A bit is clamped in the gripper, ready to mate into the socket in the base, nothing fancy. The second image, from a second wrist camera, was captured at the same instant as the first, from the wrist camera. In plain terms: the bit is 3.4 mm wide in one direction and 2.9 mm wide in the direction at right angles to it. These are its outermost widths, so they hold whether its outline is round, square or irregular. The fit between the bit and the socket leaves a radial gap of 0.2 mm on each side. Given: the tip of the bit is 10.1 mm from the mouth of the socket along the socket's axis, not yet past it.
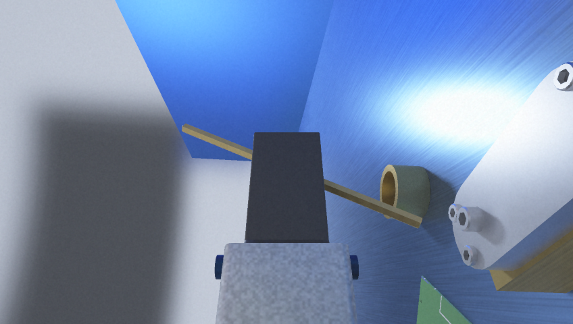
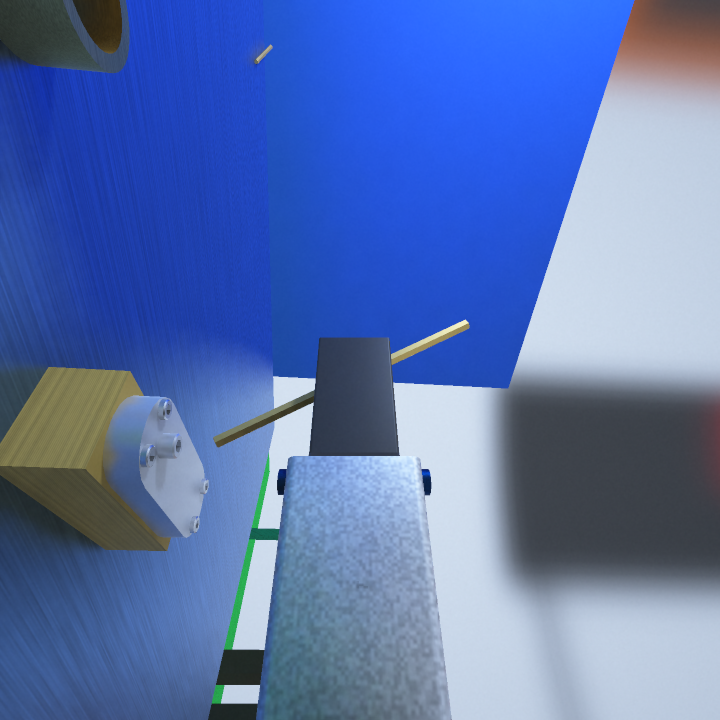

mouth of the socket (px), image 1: (462, 218)
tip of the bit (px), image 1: (420, 223)
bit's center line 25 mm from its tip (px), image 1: (334, 188)
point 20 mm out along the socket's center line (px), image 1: (387, 215)
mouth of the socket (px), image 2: (178, 446)
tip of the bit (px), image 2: (215, 442)
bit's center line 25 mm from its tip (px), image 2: (303, 401)
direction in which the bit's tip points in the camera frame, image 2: [-0.87, 0.41, -0.27]
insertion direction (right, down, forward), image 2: [-1.00, -0.05, -0.06]
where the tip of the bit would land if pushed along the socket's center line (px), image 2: (175, 441)
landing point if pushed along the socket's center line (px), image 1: (457, 225)

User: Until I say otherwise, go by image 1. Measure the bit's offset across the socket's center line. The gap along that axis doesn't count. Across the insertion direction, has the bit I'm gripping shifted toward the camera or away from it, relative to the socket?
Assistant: It has shifted away from the camera.

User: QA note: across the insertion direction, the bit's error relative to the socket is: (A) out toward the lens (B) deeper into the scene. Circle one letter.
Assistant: B

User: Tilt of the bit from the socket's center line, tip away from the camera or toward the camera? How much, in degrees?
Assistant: 22.4° toward

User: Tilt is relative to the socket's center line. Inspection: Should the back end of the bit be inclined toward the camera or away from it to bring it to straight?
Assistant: The back end should be inclined 22.4° toward the camera.

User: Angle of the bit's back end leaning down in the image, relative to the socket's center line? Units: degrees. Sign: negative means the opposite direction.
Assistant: -20.5

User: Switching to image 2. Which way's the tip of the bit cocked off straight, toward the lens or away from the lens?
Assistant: Toward

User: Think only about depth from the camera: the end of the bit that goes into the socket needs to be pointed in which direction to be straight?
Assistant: Away from the camera

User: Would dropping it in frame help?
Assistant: Yes

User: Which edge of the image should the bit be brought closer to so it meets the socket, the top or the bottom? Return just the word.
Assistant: bottom
